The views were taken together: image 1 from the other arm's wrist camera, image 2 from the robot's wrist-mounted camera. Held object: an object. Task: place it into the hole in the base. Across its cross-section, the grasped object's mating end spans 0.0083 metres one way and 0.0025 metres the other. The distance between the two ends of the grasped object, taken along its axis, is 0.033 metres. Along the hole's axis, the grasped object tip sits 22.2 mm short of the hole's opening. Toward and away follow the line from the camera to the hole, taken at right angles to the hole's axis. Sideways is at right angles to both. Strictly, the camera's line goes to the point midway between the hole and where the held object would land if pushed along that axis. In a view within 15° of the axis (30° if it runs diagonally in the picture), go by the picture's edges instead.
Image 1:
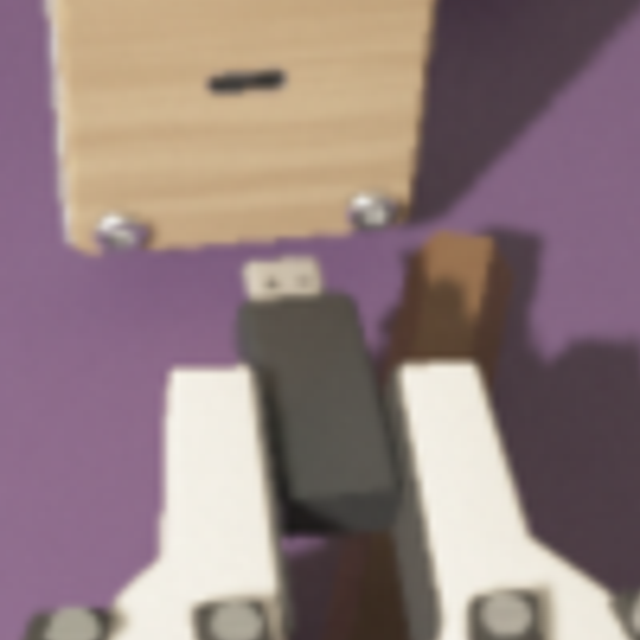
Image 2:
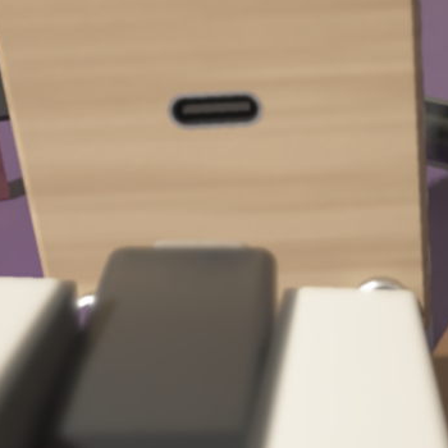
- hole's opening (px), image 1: (247, 81)
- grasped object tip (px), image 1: (280, 266)
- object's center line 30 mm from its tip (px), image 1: (336, 491)
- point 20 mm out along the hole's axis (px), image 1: (271, 215)
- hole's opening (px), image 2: (215, 110)
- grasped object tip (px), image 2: (201, 252)
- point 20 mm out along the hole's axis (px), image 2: (186, 178)
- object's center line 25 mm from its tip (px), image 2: (171, 412)
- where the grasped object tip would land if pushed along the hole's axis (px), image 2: (230, 164)
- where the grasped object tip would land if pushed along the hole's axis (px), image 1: (253, 117)
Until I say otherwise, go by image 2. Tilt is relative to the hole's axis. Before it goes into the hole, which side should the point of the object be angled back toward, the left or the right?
It should be angled back toward the right.
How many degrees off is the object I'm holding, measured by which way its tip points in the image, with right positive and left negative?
-3°
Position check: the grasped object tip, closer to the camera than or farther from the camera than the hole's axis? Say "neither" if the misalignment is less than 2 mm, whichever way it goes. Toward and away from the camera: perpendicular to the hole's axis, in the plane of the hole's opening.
farther
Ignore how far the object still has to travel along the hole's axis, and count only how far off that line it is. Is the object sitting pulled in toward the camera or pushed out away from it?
Pushed out away from the camera, 4.9 mm.
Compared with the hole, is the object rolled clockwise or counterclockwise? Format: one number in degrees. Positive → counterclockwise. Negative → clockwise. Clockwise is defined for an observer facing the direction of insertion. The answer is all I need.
-5
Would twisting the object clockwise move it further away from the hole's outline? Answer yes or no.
Yes
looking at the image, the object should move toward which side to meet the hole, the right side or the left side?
the left side
